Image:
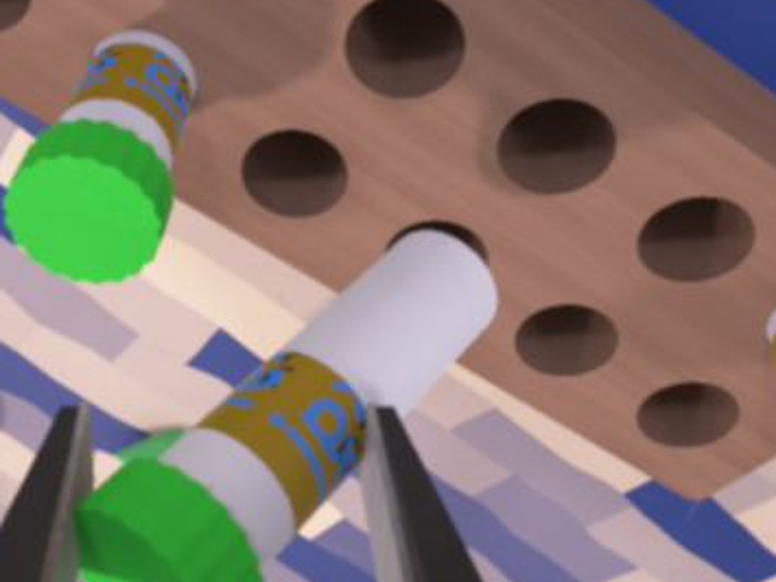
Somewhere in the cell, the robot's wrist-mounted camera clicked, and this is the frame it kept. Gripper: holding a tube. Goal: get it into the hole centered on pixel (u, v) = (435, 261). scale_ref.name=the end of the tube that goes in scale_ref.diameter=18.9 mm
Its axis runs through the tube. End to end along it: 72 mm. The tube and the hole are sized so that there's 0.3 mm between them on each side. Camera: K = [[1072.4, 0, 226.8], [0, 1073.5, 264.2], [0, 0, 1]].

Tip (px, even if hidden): (445, 280)
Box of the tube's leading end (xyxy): [399, 233, 494, 325]
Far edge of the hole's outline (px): (435, 300)
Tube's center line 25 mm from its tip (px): (357, 367)
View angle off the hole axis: 40°
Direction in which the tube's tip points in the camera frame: [0.63, -0.49, 0.60]
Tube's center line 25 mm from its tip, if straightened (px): (445, 395)
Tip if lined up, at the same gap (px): (434, 361)
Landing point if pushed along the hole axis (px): (445, 182)

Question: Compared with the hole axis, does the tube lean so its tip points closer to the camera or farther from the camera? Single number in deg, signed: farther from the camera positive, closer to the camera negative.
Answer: +5

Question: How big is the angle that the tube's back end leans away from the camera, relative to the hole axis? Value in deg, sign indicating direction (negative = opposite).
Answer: -5

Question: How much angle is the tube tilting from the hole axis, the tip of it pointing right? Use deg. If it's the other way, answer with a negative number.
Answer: +30

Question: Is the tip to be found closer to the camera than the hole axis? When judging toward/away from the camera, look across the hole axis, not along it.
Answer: Yes

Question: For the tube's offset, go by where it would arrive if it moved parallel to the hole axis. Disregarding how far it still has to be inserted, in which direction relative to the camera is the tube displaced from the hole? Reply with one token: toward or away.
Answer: toward
